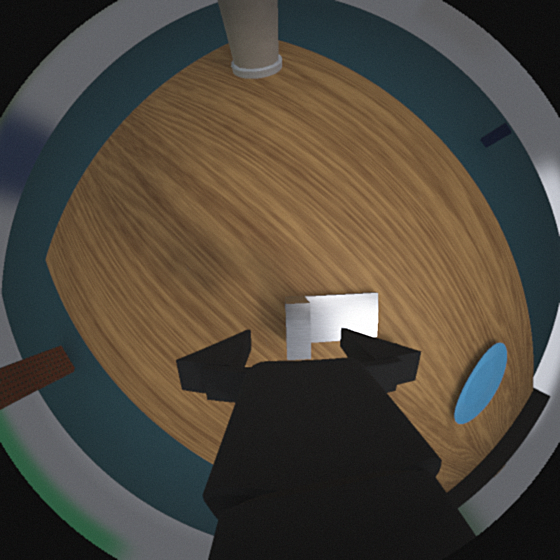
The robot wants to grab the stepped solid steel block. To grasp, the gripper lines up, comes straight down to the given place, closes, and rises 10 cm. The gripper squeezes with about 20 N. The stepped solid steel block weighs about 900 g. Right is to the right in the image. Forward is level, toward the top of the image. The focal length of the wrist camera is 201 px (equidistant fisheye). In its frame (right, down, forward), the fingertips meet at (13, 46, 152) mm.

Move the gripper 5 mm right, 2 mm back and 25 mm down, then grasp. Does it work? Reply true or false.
false

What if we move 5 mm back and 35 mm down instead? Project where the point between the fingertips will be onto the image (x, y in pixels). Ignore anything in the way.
(293, 331)

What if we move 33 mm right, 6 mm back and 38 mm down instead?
(326, 330)

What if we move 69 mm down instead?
(292, 318)

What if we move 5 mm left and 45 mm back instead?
(289, 386)
